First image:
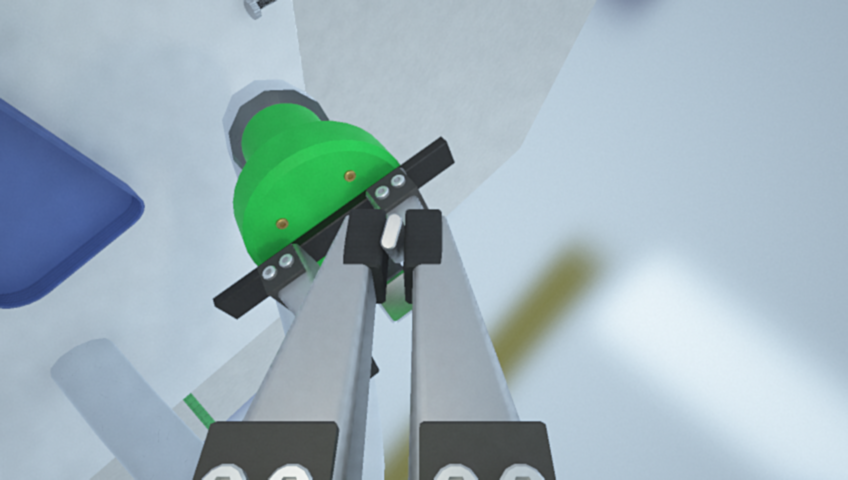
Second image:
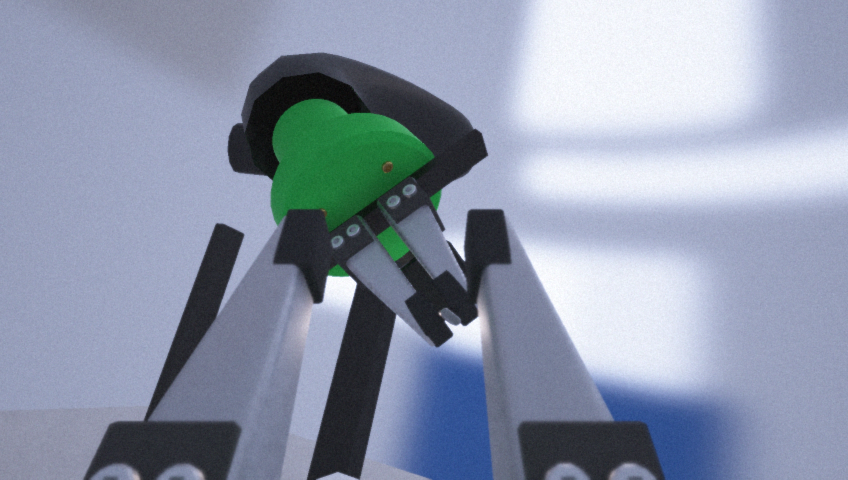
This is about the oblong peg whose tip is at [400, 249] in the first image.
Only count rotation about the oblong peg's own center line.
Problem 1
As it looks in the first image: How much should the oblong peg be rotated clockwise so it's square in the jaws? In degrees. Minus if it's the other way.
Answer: -15

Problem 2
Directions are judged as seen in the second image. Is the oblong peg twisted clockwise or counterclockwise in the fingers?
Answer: counterclockwise

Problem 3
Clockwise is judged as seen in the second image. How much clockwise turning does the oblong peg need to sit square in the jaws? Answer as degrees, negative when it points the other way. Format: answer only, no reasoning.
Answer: +15
